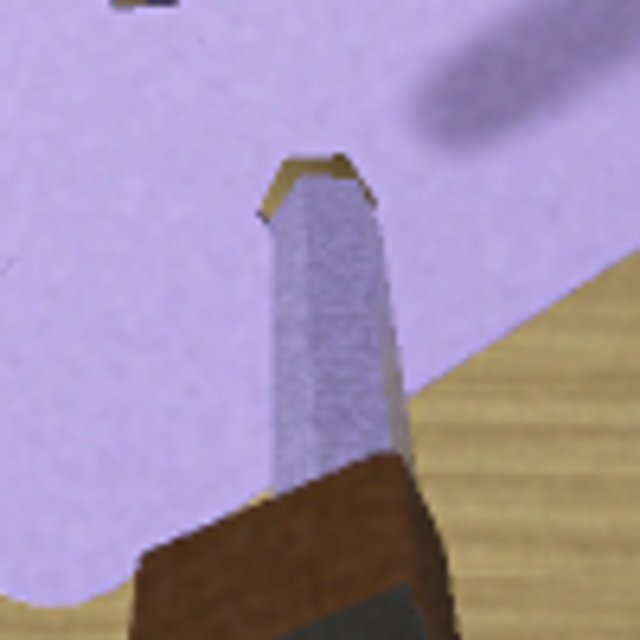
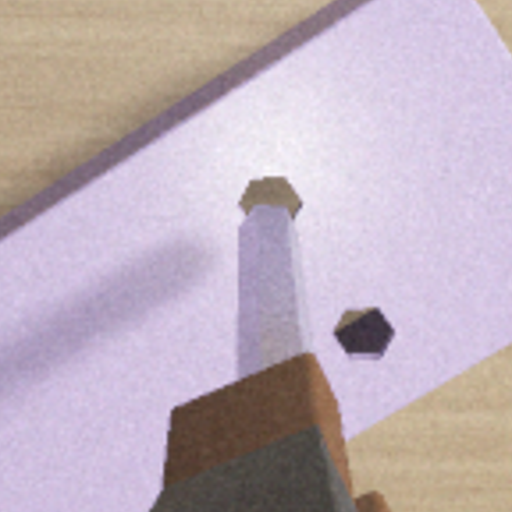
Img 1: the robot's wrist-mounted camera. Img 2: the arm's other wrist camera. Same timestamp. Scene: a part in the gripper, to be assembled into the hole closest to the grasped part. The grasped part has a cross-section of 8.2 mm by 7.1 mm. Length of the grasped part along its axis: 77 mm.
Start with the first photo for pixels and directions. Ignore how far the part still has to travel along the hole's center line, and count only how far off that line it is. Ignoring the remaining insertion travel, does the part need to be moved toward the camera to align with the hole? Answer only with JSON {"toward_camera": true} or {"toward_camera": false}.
{"toward_camera": false}
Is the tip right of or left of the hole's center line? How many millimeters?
right, 0.5 mm
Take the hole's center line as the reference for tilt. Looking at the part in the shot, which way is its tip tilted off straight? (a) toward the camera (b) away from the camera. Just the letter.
a
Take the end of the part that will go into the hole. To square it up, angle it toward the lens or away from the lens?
Away from the lens
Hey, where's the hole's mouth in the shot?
[318, 208]
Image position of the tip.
[325, 223]
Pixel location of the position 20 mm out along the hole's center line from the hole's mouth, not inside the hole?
[325, 290]
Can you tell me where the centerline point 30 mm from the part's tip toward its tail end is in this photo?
[338, 386]
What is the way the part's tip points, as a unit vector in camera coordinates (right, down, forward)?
[0.00, -0.18, 0.98]
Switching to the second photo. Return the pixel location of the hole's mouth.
[270, 204]
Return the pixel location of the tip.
[268, 230]
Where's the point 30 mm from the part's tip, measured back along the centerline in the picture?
[274, 319]
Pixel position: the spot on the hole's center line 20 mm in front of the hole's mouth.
[272, 261]
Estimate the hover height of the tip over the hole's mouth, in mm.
7.3 mm
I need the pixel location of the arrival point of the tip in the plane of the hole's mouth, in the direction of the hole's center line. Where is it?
[267, 211]
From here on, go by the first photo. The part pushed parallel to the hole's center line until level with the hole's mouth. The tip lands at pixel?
[322, 196]
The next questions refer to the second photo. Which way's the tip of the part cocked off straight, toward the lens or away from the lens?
Away
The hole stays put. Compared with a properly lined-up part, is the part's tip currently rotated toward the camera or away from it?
The tip is rotated 3° away from the camera.
